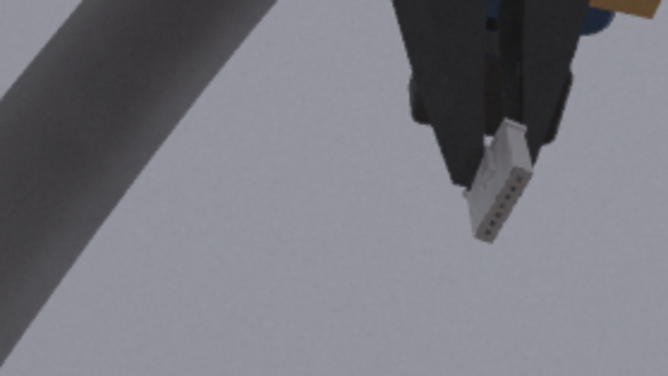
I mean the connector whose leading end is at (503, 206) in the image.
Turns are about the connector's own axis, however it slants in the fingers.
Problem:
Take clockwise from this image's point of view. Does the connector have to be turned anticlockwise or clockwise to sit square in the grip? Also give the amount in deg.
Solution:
12° anticlockwise
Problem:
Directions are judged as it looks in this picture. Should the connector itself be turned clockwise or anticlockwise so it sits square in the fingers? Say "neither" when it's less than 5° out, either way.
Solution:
Anticlockwise
